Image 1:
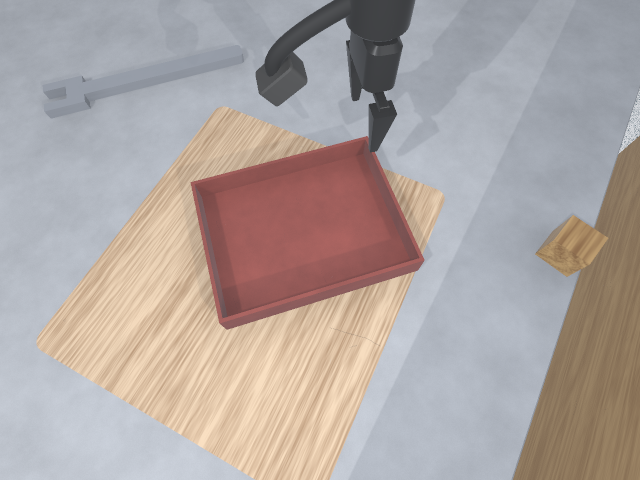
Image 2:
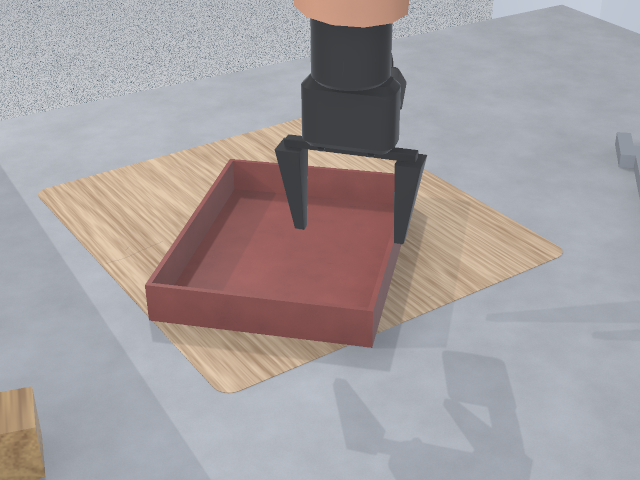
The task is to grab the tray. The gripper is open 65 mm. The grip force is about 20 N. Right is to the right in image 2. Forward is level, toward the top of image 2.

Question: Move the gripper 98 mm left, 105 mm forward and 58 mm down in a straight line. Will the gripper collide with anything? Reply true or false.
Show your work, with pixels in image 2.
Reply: Path of the gripper's tip: (349, 234) to (226, 231)
Height above the table: 82 mm to 25 mm
After 140 mm, a finger hits the tray at (189, 225).
Answer: true
